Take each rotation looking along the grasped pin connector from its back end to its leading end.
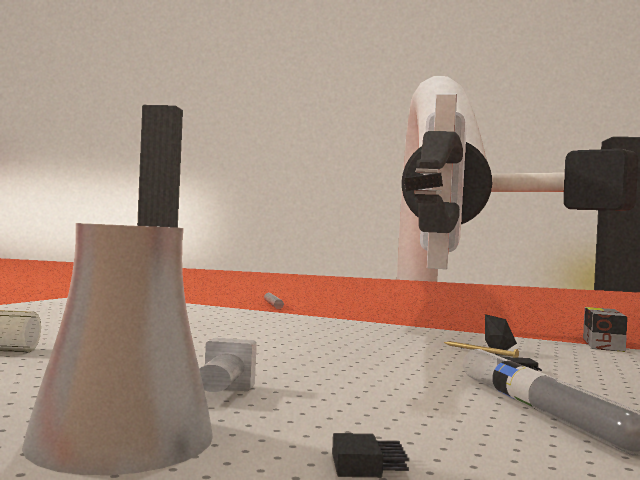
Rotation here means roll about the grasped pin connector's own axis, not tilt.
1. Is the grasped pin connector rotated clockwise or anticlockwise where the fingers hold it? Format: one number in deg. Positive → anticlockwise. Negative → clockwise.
-10
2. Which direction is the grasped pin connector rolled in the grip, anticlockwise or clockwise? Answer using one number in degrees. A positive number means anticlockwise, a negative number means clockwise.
-10
